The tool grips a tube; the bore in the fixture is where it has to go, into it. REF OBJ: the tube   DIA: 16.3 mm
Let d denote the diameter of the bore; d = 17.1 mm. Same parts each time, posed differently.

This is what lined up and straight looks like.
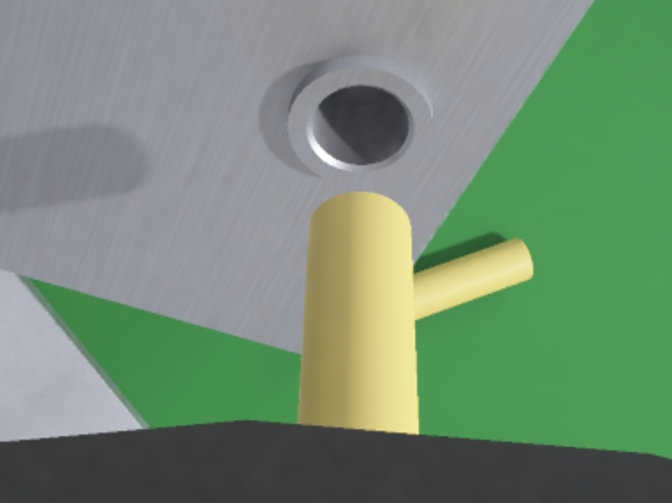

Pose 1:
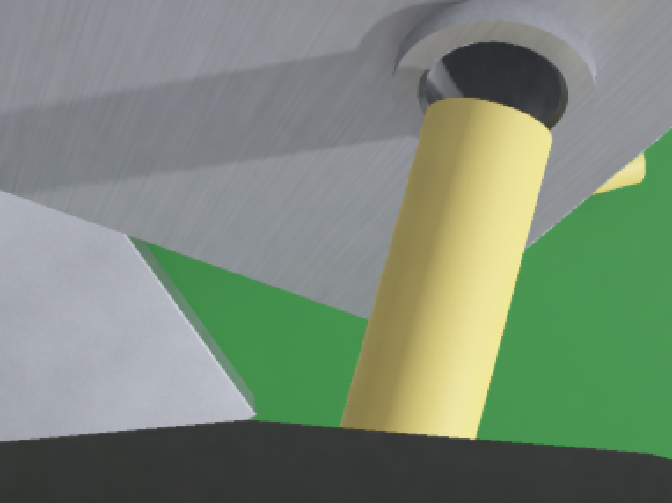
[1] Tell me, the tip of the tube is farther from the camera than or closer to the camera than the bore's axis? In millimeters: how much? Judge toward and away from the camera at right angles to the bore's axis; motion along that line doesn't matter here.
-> 1.9 mm farther
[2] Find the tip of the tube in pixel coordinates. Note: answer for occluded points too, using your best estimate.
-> [488, 127]
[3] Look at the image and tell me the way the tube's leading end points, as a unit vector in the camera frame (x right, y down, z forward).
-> [0.26, -0.96, 0.13]
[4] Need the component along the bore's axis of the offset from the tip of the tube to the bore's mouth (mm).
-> 3.2

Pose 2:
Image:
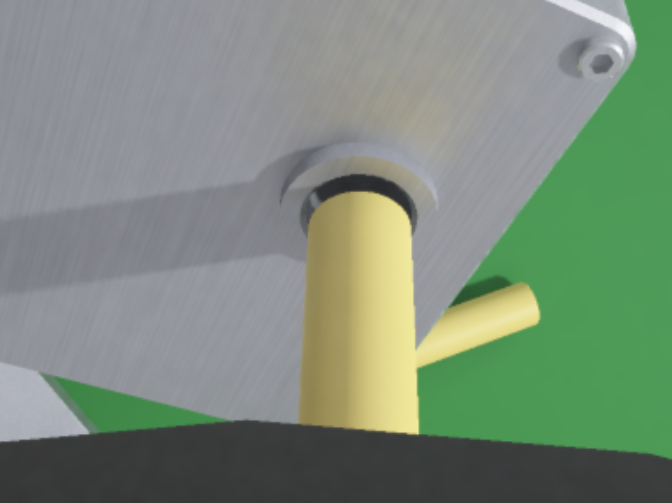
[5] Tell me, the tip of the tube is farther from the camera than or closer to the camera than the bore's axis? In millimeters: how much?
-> 0.1 mm closer
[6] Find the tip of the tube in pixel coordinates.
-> [359, 230]
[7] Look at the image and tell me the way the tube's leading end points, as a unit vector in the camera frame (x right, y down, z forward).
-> [0.00, -0.77, 0.64]
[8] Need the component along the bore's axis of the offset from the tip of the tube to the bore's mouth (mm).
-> 2.8

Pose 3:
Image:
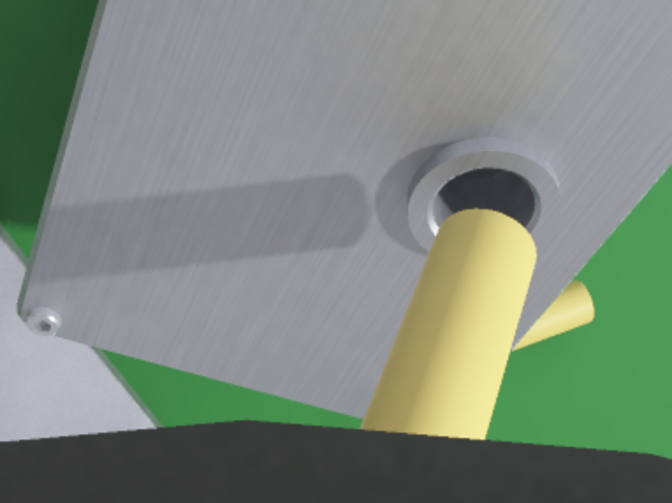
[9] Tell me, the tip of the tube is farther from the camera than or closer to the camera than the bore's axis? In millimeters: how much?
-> 1.6 mm closer
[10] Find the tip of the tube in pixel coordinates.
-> [485, 249]
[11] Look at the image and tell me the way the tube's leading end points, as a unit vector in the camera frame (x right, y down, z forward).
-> [0.29, -0.72, 0.63]
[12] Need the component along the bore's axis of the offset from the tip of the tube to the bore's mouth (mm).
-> 10.5

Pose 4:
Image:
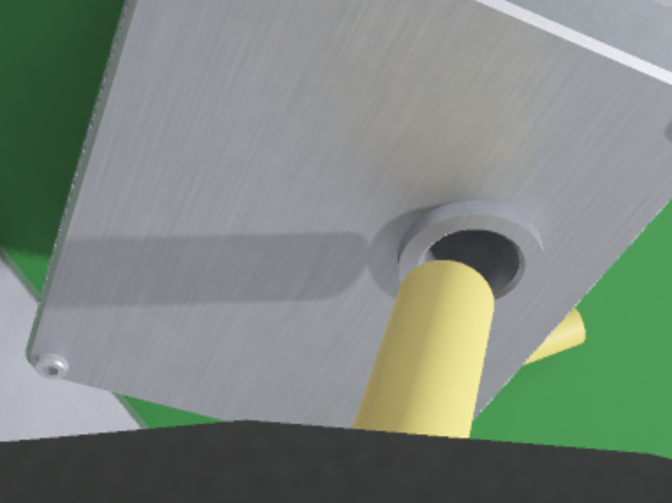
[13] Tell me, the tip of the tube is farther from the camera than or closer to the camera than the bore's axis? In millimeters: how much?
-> 1.4 mm closer
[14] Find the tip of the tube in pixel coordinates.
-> [445, 301]
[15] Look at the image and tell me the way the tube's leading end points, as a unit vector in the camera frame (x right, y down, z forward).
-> [0.20, -0.58, 0.79]
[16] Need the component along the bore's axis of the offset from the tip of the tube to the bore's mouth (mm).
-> 8.6

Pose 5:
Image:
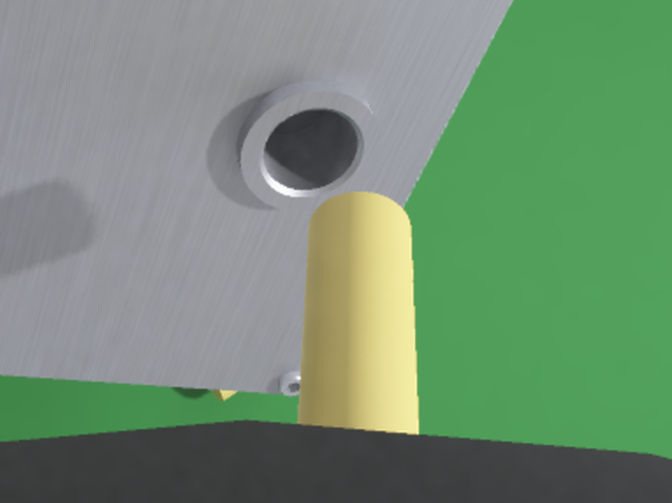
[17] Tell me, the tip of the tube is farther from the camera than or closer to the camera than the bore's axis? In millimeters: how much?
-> 1.9 mm closer
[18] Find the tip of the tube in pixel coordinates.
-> [359, 230]
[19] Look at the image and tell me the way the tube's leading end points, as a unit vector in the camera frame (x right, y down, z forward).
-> [0.00, -0.77, 0.64]
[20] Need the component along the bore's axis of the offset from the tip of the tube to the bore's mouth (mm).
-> 24.4

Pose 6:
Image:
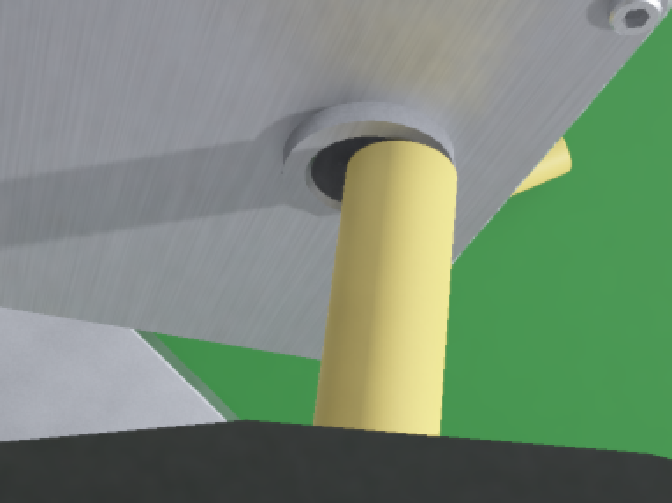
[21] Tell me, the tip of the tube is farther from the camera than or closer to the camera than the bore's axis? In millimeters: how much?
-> 1.4 mm closer
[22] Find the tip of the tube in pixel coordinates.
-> [401, 176]
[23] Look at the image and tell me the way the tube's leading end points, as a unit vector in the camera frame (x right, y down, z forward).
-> [0.09, -0.89, 0.45]
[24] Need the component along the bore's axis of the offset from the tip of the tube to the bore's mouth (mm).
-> 1.0

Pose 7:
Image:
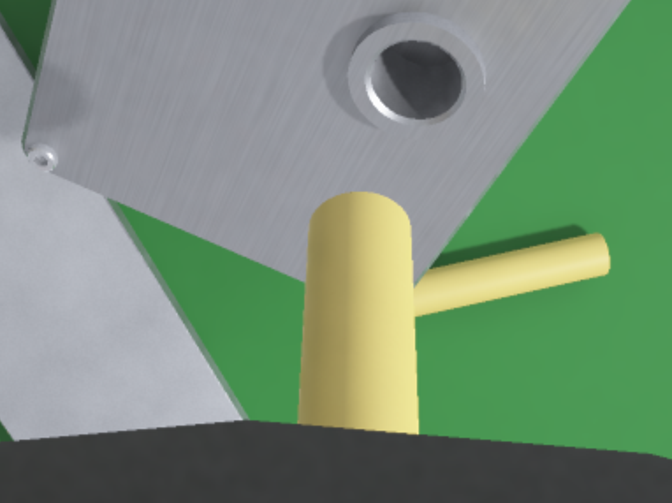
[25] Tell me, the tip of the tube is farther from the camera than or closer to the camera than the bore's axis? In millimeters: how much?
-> 0.3 mm closer
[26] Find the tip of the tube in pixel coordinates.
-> [359, 230]
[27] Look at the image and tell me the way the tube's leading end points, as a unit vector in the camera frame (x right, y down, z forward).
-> [0.00, -0.77, 0.64]
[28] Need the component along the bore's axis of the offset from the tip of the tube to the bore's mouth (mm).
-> 41.5
